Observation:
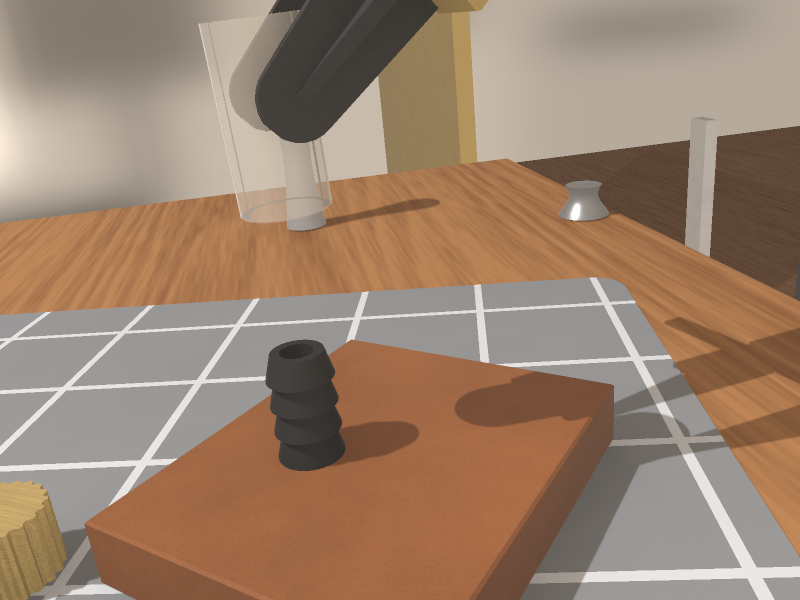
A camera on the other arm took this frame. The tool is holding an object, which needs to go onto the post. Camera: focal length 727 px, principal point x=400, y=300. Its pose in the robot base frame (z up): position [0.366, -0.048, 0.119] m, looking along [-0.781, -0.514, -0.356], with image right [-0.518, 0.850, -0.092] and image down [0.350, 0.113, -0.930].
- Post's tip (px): x=296, y=351
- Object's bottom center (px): x=286, y=209
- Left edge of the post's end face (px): x=268, y=355
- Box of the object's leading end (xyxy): [240, 196, 332, 223]
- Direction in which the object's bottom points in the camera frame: [0.13, 0.91, 0.38]
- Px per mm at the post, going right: 4.2
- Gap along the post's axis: 34.1 mm
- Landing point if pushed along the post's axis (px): x=306, y=343
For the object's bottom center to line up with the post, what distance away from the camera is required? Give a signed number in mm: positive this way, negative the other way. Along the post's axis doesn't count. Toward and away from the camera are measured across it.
-3.9
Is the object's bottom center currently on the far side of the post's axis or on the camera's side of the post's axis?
Far side
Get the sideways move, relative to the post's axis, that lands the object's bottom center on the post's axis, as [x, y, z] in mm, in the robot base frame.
[4.8, 0.5, 0.0]
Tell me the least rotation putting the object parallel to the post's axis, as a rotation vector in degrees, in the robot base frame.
[-1, -3, 0]
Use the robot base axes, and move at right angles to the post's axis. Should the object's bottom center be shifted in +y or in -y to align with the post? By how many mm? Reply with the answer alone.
0.5 mm +y
